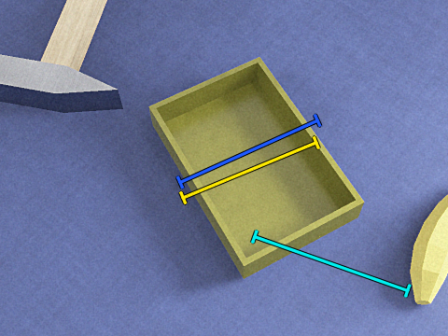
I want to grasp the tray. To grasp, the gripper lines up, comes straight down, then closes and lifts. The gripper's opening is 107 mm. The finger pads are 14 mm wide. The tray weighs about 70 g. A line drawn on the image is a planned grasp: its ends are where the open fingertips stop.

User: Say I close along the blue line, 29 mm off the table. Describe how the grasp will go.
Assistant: The fingers miss it, and close on air.
